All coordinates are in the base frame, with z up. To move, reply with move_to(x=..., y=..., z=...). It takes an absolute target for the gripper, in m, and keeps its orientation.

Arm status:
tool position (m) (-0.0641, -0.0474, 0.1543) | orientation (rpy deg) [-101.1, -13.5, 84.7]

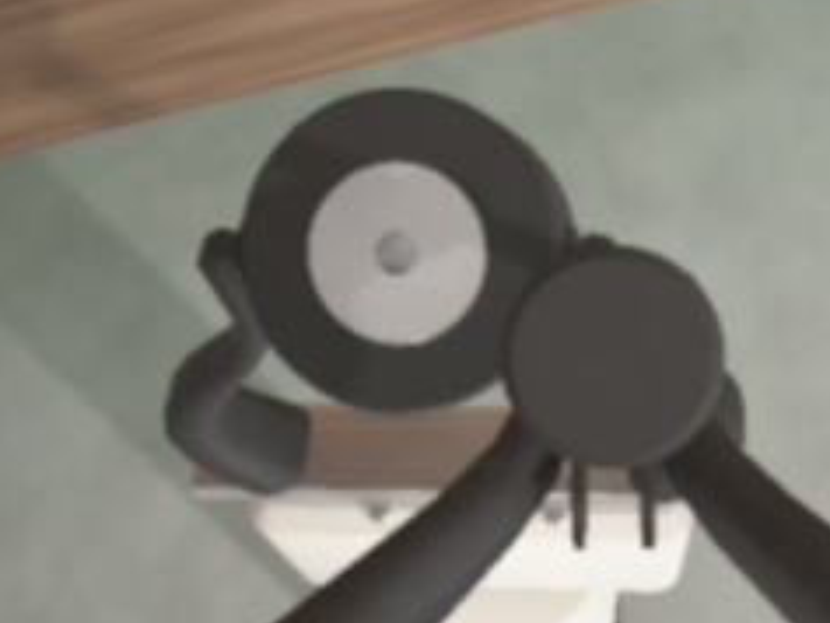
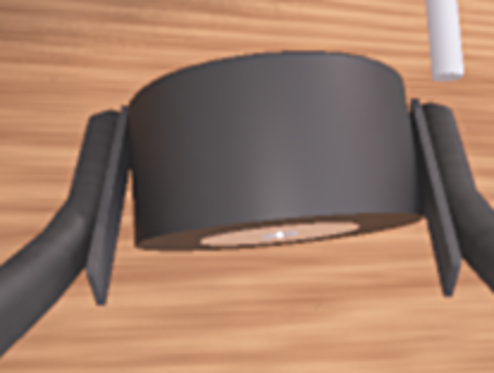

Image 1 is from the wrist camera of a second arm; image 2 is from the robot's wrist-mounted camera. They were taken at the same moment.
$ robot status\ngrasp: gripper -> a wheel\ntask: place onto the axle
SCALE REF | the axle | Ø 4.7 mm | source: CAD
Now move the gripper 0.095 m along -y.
move_to(x=-0.0641, y=-0.1424, z=0.1543)
